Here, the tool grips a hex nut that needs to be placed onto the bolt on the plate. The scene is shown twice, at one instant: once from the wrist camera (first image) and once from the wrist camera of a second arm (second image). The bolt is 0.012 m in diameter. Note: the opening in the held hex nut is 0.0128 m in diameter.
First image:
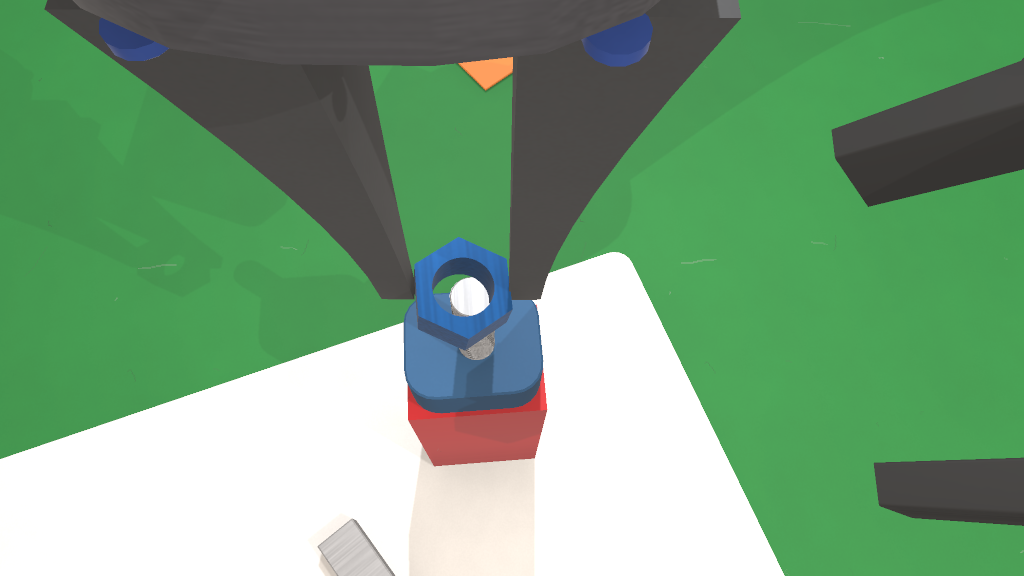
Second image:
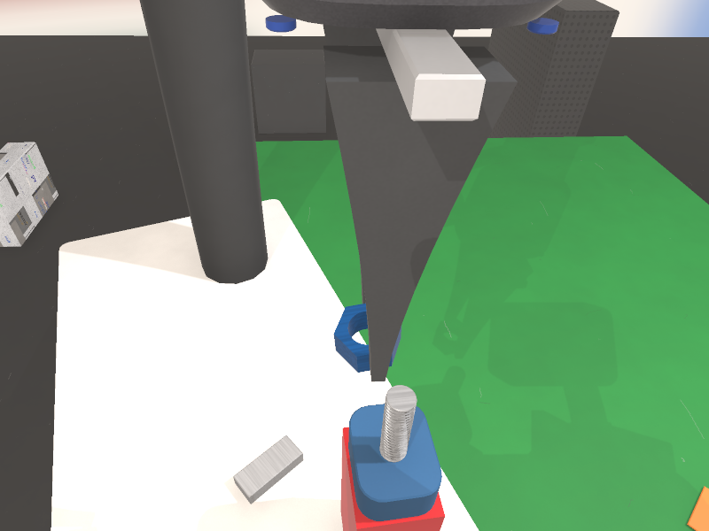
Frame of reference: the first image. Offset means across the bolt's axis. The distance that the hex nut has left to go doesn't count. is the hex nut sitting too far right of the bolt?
no

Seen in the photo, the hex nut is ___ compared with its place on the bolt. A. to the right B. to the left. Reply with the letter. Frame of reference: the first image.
B

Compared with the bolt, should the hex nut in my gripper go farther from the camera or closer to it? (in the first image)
It should go farther from the camera.

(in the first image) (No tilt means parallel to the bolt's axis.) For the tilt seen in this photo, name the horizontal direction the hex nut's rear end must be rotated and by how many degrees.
Left, 6°

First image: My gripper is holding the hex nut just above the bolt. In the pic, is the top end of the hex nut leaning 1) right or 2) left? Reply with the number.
1

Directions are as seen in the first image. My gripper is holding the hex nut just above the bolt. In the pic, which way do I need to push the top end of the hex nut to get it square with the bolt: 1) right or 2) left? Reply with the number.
2

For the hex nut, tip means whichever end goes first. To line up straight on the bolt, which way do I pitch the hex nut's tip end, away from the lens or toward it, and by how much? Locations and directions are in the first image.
Toward the lens, 5°

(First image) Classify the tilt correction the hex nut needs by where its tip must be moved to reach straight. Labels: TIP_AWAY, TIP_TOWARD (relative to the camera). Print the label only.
TIP_TOWARD
